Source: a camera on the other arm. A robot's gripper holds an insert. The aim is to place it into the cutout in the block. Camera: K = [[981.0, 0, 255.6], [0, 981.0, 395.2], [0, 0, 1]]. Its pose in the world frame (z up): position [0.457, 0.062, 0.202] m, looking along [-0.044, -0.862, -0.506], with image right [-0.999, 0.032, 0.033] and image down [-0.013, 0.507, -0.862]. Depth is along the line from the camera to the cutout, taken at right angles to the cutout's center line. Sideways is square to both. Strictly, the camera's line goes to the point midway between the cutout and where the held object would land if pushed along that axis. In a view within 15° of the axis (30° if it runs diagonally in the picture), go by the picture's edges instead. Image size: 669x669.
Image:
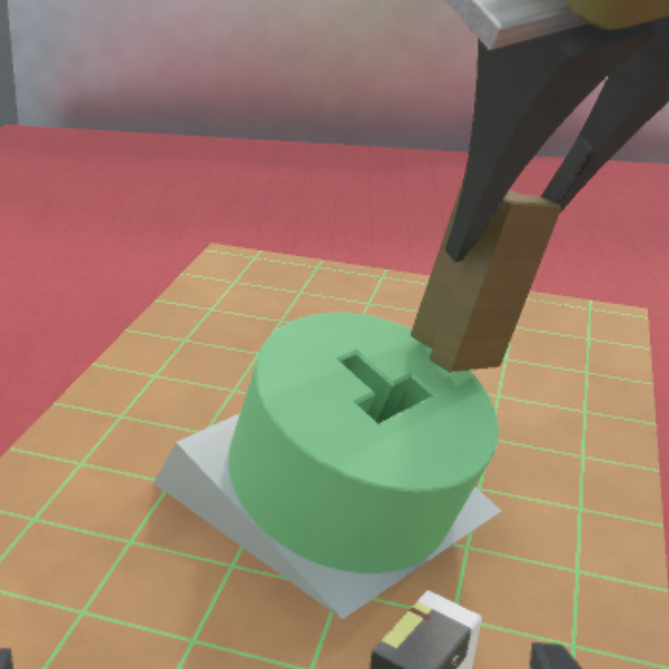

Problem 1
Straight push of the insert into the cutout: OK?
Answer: Not yet. Tilt the insert's back end 5.3° to the right and 17.6° toward the viewer, pivoting on its tip. Turn it 7.1° anticlockwise, as seen from its back end. Shift the insert 16 mm to the left and 22 mm toward the viewer. Then guide it straight in.
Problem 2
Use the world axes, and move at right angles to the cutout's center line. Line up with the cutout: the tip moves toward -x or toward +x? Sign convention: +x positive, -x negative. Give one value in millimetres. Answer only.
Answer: 23
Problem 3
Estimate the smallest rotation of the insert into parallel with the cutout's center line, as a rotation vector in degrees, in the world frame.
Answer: [-18, 1, -4]
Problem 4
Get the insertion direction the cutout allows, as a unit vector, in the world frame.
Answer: [0.19, -0.22, -0.96]
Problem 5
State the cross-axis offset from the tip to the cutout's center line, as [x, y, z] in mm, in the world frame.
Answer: [22.9, 14.2, 1.3]
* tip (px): (445, 352)
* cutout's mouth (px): (377, 380)
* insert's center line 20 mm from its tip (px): (465, 296)
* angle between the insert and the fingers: 32.9°
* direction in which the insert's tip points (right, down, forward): [-0.25, 0.88, 0.40]
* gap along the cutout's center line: 5 mm
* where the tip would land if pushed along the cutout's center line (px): (440, 363)
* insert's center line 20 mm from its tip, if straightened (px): (468, 305)
